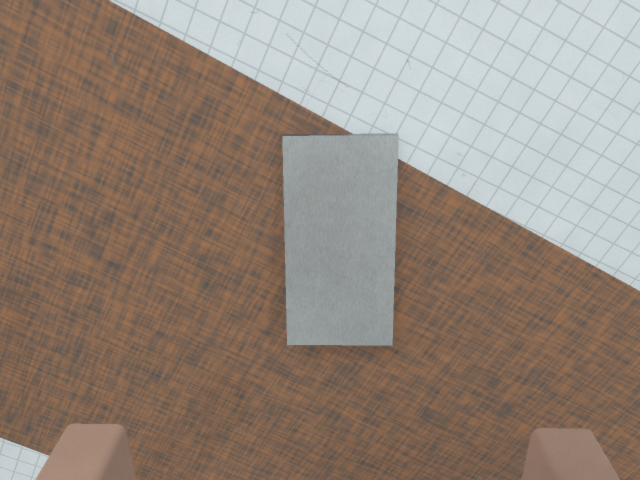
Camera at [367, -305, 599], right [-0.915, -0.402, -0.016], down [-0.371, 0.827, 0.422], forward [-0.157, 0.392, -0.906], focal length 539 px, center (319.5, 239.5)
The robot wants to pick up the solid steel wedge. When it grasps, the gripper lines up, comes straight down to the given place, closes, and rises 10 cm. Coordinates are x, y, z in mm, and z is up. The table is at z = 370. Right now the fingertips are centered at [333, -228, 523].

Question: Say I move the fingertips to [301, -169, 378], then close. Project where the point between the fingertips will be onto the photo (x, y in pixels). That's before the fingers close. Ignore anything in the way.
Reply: [338, 329]

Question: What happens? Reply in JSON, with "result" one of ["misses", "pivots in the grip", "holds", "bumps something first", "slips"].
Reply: {"result": "holds"}

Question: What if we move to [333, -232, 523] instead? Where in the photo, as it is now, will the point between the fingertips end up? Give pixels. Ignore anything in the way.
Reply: [336, 455]

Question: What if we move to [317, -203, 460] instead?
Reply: [342, 378]

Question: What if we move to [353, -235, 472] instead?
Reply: [268, 276]

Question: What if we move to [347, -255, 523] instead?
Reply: [317, 339]

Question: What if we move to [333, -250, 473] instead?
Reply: [361, 260]
